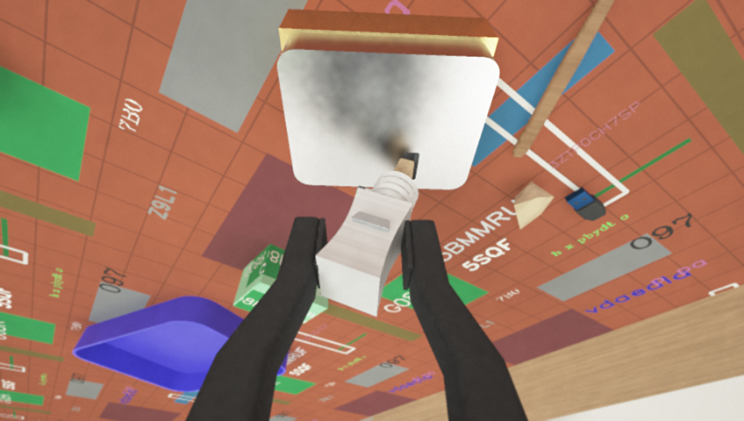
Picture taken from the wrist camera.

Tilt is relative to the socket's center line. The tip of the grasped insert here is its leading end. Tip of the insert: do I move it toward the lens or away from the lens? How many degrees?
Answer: Toward the lens, 4°

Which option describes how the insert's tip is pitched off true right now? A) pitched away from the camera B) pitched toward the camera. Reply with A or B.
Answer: A

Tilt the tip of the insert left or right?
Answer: Left

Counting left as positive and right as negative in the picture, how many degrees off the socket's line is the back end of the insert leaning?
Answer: 21°

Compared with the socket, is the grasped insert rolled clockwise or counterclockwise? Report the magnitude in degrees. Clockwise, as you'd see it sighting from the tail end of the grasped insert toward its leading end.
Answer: 0°

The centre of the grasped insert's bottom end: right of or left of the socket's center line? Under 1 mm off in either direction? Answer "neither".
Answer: left

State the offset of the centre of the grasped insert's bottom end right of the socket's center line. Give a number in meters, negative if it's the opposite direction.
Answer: -0.0020
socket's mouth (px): (409, 166)
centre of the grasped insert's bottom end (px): (405, 172)
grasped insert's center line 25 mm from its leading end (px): (387, 209)
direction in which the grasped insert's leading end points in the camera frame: [0.37, -0.67, 0.64]
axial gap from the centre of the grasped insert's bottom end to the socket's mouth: 0.0039 m
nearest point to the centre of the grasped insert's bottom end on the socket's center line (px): (410, 172)
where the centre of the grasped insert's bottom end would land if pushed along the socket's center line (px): (405, 166)
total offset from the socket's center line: 0.0020 m
